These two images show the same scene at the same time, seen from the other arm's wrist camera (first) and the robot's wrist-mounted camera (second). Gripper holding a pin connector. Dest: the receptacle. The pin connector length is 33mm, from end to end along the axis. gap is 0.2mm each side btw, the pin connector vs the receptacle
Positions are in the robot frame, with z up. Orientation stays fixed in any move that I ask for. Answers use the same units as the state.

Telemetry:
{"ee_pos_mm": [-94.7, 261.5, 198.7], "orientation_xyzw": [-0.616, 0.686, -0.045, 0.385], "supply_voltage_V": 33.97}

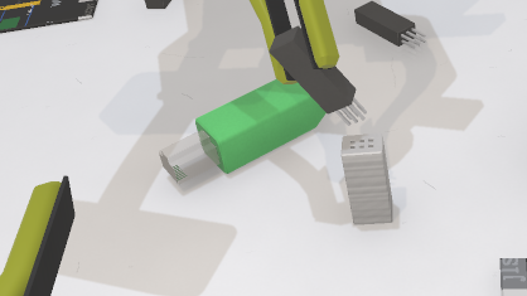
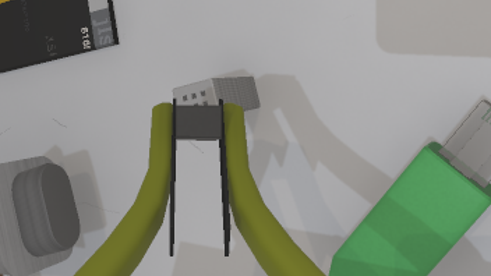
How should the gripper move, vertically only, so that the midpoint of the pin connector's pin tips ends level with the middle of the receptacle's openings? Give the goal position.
[-94.7, 261.5, 194.9]
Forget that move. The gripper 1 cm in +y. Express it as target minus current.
[0.0, 10.0, 0.0]
